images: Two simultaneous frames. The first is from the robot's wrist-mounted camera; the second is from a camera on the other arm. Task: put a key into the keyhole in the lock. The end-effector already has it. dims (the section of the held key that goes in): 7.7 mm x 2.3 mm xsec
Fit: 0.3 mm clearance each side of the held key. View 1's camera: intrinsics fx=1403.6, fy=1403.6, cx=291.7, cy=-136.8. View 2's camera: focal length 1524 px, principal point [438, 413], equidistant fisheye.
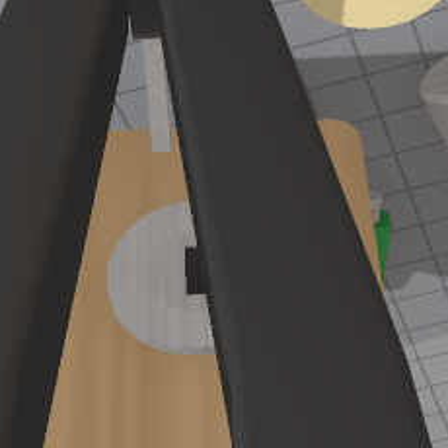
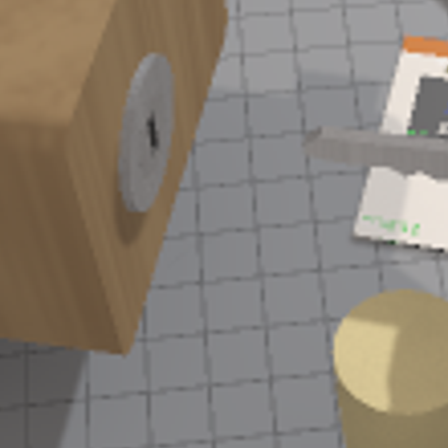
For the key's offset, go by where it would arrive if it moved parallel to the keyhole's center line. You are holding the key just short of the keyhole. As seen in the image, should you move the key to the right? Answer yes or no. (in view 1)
Yes
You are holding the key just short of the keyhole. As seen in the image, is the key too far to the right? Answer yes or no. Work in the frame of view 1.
No
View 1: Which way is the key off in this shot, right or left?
It's off to the left.
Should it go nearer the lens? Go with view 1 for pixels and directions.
Yes
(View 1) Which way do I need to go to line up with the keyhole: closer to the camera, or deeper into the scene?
Closer to the camera.
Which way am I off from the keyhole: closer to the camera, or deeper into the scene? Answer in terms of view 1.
Deeper into the scene.
